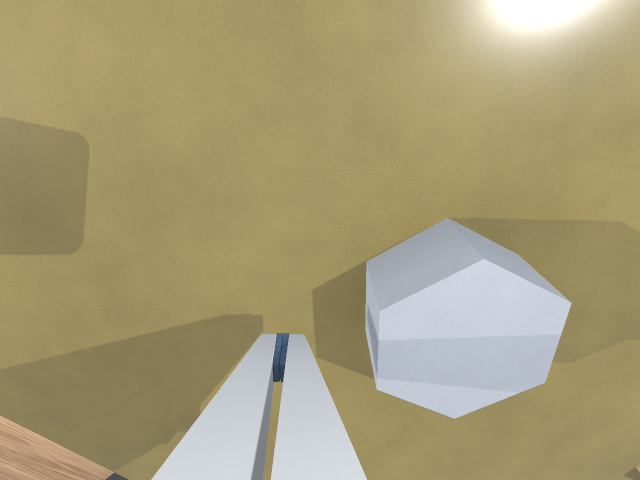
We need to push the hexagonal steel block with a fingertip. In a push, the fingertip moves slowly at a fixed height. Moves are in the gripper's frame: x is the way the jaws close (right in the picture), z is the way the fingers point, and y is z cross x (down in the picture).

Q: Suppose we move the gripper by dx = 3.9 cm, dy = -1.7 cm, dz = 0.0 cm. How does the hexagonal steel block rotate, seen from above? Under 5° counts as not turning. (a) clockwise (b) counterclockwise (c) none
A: a

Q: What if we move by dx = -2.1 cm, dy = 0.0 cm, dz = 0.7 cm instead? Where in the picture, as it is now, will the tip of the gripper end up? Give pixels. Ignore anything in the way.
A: [226, 328]

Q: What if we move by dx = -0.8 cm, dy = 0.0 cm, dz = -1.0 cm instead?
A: [256, 363]

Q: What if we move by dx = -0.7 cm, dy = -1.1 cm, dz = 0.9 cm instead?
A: [264, 300]

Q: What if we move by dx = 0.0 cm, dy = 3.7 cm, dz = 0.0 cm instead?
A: [285, 413]

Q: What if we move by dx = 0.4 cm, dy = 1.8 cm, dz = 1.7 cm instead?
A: [296, 346]
